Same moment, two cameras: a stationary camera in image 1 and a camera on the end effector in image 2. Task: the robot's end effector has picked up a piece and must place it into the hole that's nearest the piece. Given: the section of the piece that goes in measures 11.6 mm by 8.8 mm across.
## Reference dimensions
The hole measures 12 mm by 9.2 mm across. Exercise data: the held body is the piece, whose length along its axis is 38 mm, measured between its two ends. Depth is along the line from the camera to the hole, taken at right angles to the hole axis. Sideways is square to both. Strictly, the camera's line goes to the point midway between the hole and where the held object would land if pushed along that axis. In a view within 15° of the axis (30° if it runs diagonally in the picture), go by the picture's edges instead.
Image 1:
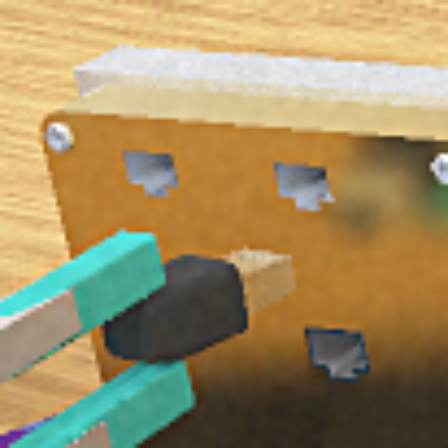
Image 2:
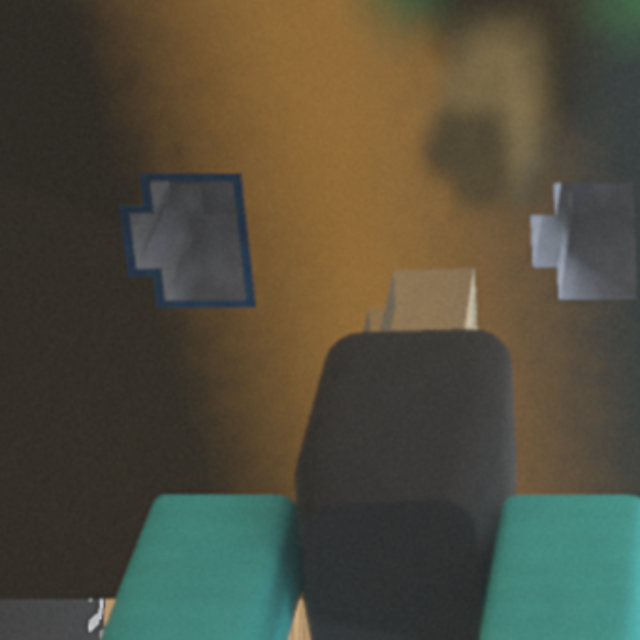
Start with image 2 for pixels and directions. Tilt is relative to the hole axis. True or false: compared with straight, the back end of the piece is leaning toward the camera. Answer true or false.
true
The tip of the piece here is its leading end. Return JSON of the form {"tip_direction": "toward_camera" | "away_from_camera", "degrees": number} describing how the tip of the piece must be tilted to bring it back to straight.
{"tip_direction": "toward_camera", "degrees": 8}
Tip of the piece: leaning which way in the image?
Left
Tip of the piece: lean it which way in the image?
Right
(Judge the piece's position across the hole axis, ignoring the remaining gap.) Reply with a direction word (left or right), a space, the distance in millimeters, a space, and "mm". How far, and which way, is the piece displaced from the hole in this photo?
left 12.0 mm
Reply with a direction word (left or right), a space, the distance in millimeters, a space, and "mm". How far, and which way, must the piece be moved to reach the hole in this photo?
right 12.0 mm
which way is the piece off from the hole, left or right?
left
